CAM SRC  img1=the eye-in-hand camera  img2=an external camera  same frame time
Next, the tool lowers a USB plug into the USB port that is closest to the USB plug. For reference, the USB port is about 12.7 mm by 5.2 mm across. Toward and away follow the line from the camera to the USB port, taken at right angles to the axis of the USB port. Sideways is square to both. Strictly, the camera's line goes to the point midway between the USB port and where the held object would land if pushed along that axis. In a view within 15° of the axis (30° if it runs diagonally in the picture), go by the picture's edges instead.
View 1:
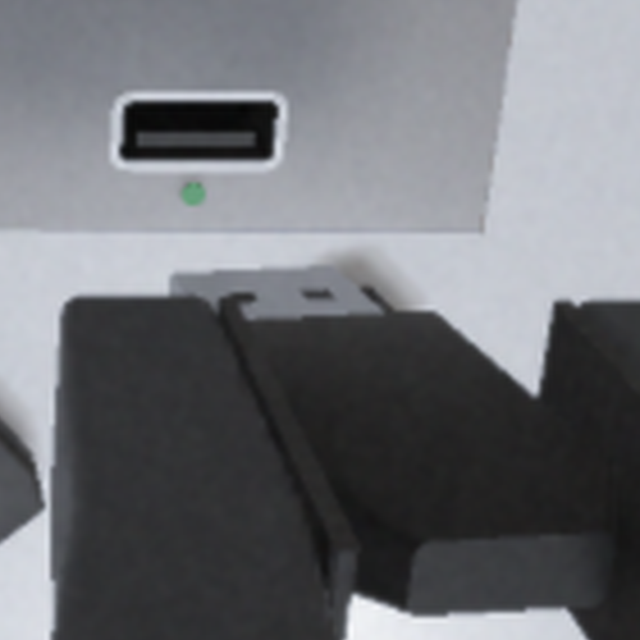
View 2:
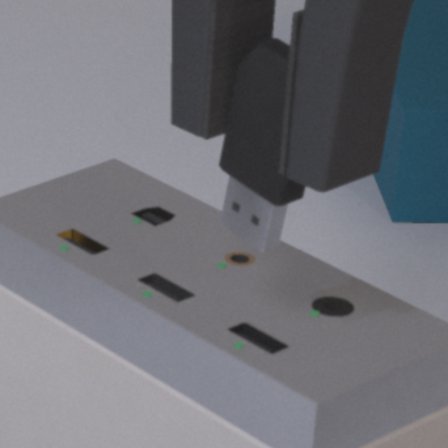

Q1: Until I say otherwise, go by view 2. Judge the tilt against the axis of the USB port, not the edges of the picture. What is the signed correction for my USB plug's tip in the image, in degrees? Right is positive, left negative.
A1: 6°
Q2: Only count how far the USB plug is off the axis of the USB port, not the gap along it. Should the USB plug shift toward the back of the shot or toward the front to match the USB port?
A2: Toward the back
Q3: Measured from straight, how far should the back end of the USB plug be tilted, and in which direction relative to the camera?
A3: 6°, away from the camera
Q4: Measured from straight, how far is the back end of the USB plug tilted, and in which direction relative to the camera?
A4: 6°, toward the camera
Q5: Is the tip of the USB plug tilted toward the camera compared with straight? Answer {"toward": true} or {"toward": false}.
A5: {"toward": false}
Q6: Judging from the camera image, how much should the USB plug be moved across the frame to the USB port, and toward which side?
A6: 3.4 mm toward the right
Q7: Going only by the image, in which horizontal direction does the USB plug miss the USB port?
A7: Leftward
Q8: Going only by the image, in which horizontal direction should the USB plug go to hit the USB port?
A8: Rightward
